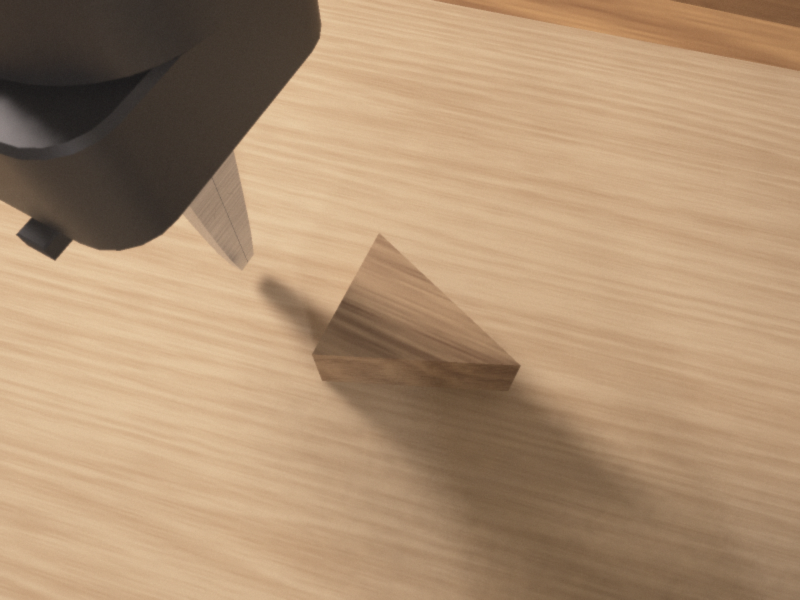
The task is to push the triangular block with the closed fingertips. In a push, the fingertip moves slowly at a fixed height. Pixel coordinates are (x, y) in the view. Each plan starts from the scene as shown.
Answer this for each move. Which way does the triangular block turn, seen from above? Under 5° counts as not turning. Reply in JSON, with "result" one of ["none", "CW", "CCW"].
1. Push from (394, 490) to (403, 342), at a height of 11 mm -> {"result": "none"}
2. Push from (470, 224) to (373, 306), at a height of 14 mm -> {"result": "CCW"}
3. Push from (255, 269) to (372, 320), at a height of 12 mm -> {"result": "none"}
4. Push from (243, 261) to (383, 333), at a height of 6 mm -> {"result": "none"}
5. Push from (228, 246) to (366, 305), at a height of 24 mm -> {"result": "none"}
